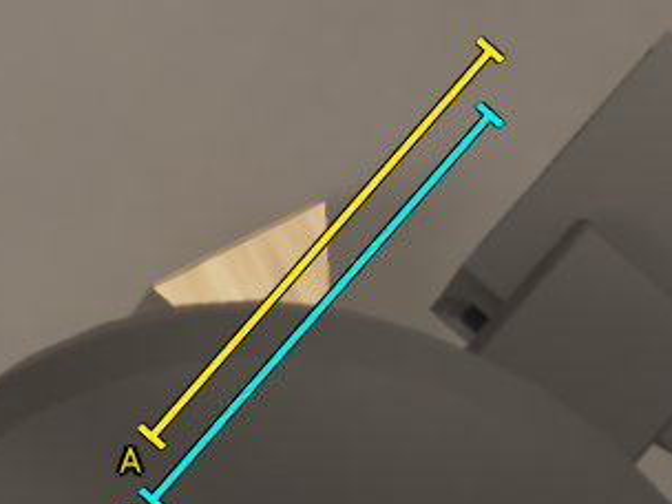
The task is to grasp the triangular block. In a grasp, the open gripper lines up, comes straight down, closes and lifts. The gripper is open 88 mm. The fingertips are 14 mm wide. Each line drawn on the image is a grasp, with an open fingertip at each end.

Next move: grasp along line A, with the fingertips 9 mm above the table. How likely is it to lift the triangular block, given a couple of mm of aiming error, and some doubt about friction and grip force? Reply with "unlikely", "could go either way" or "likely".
likely
